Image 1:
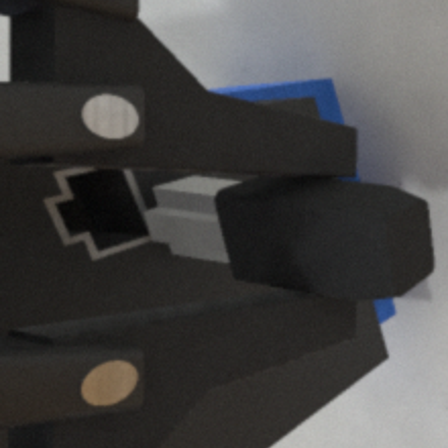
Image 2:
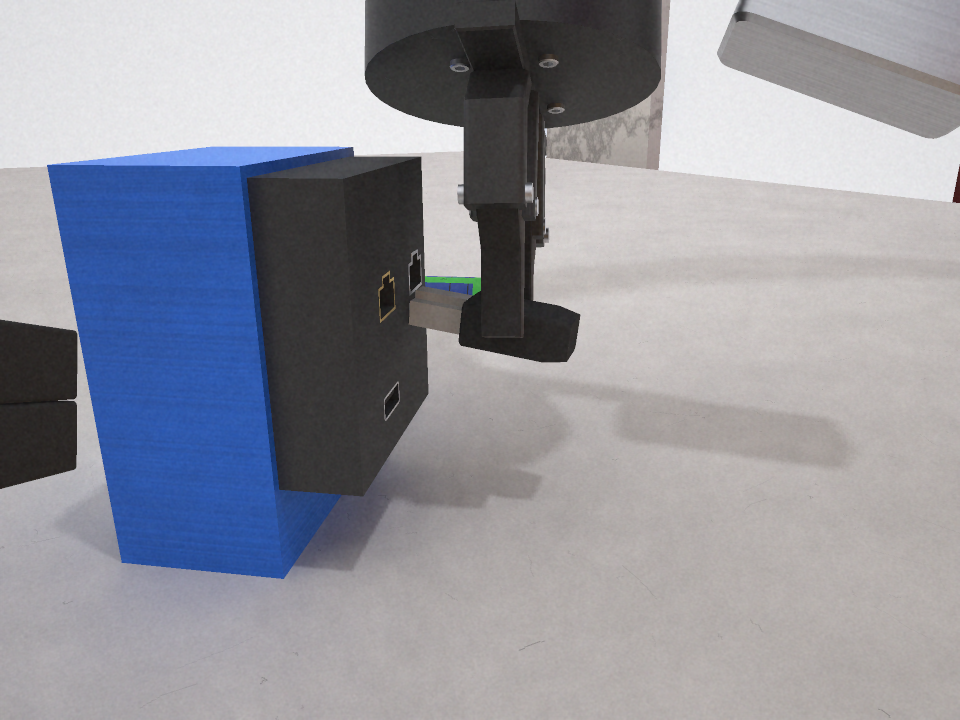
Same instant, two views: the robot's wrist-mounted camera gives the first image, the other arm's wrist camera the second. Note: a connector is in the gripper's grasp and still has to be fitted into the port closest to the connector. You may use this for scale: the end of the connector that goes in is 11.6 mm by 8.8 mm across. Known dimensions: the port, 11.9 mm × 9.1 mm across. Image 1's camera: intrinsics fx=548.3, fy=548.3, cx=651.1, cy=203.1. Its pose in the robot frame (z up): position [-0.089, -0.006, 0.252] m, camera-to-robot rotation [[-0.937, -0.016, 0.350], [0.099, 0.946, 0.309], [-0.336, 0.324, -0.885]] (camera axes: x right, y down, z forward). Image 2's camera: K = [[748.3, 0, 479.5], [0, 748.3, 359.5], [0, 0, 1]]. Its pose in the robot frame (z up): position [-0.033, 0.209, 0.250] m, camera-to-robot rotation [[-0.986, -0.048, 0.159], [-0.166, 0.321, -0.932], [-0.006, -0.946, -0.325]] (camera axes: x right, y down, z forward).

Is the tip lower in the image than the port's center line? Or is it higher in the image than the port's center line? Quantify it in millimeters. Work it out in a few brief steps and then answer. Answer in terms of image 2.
Tip at [416, 307], port at [415, 274]
Gap along the axis ≈ 1.2 mm
Pushed straight in, it lands at [412, 307]
Its miss has a component of 32.5 px toward the bottom of the picture
Scale that way ≈ 3.67 px/mm
Offset = 32.5 / 3.67 = 8.9 mm
Final answer: Lower, 8.9 mm

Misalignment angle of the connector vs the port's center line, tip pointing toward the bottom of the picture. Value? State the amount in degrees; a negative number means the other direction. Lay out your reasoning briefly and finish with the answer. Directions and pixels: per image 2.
Tip at [416, 307]
30 mm back along its center line: [522, 328]
If it were straight, that would be at [526, 311]
The difference has a component of 16.2 px toward the bottom of the picture
At about 3.79 px/mm, that's 16.2 / 3.79 = 4.3 mm
Its rear end leans asin(4.3 / 30) = 8° that way, so its tip points toward the top of the picture
Final answer: -8

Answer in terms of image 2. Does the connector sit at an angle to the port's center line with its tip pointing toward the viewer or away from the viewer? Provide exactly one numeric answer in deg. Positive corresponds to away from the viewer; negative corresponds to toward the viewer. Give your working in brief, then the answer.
If it were straight, the connector would be seen about 76° from end-on
It's seen about 70° from end-on
Its rear end leans 76 - 70 = 6° toward the viewer, so its tip points away from the viewer
Final answer: 6

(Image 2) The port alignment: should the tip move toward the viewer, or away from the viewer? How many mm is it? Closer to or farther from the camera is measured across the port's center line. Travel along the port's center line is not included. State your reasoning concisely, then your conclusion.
Image 2: tip at [416, 307], port at [415, 274]
Image 1: tip at [182, 214], port at [109, 207]
Let g be the gap along the axis, d the offset away from image 2's camera, and s the offset downward in image 2
s ≈ 8.9 mm
In image 2 it looks 0.7 mm out along the axis: 0.97 g + 0.25 d - 0.01 s = 0.7
In image 1 it looks 0.7 mm across the axis (down is positive): -0.99 d - 0.13 s = 0.7
Solving: g = 1.3 mm, d = -1.9 mm
Final answer: Away, 1.9 mm
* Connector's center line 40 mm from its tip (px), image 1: [391, 244]
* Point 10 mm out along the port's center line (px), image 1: [149, 208]
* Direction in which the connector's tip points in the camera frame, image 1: [-0.97, -0.11, 0.20]
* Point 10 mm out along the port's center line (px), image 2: [450, 275]
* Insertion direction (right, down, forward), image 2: [-0.99, -0.05, 0.16]
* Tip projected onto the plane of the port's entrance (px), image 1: [177, 214]

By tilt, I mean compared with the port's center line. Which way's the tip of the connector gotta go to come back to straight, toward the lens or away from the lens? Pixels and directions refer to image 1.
Away

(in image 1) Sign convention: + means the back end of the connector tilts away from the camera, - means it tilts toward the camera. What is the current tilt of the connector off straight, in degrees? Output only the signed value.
+9
